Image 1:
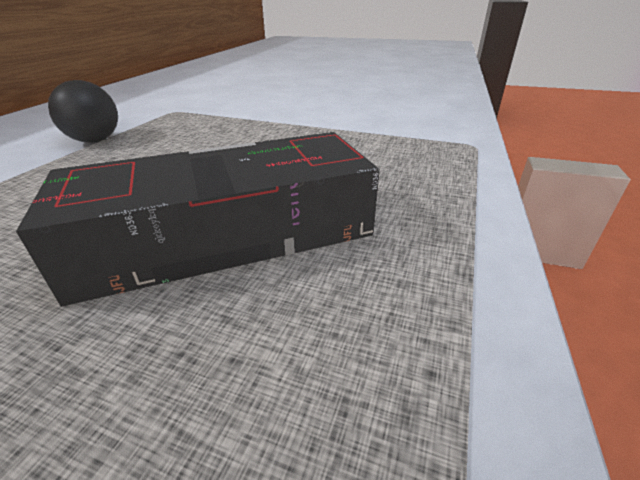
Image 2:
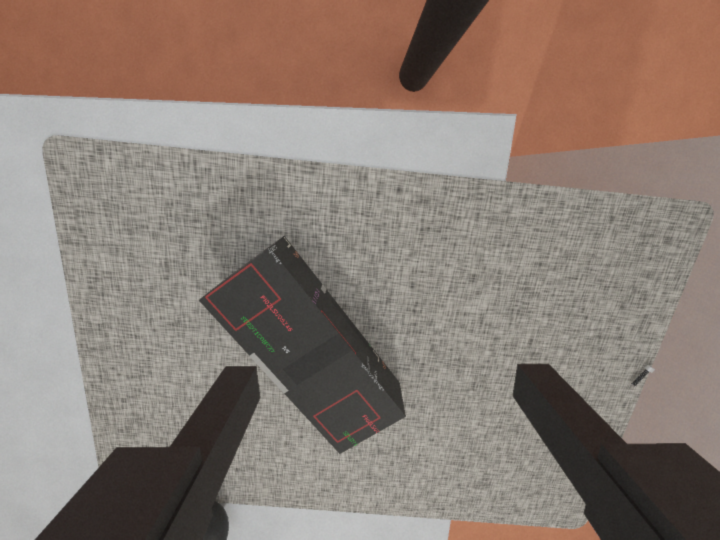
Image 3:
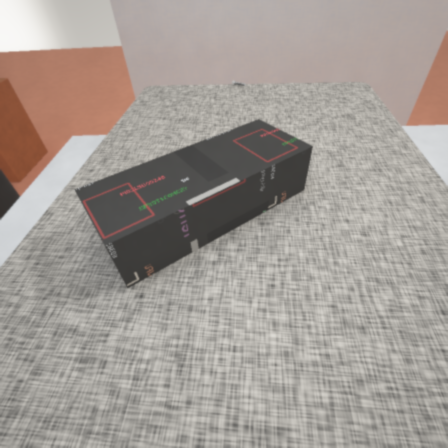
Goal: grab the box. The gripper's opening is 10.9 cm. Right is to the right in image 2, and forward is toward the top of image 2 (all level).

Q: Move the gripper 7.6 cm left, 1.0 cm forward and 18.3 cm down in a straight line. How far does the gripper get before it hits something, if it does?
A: About 14.5 cm
